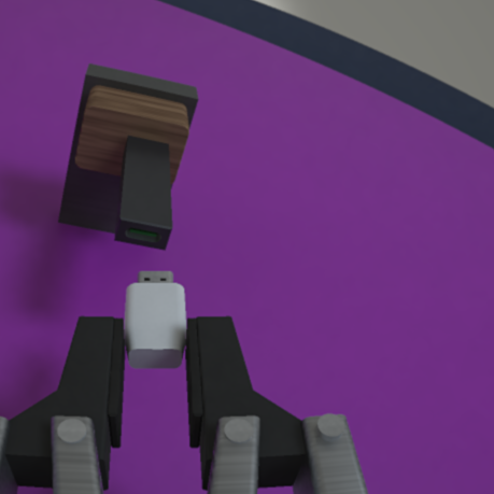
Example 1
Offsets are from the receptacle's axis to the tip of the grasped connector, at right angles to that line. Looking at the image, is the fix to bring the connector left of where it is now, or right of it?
The fix is to bring it left.
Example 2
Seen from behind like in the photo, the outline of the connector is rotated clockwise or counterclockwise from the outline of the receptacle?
counterclockwise
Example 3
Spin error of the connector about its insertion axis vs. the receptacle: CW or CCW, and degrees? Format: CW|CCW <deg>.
CCW 14
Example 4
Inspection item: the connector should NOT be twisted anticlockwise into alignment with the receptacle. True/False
True
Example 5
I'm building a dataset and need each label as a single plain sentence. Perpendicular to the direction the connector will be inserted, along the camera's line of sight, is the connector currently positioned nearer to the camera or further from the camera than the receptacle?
It is positioned further from the camera.
